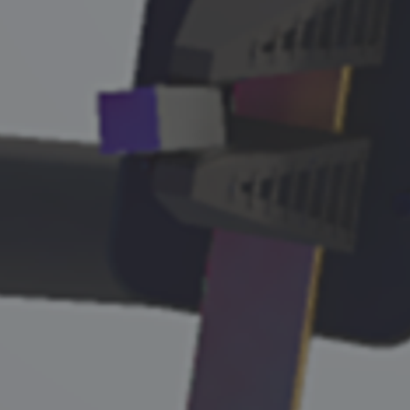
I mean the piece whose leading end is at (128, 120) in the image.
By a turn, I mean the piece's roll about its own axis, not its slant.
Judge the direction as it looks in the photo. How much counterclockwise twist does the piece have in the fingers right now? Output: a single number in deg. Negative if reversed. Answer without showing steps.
15

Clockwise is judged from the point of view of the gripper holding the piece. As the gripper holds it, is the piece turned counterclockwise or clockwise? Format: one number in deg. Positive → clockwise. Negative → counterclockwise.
15

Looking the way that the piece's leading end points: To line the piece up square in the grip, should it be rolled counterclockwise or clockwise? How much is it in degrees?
15 degrees counterclockwise

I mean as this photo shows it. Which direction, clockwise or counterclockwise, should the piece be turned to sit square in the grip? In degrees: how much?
15 degrees clockwise
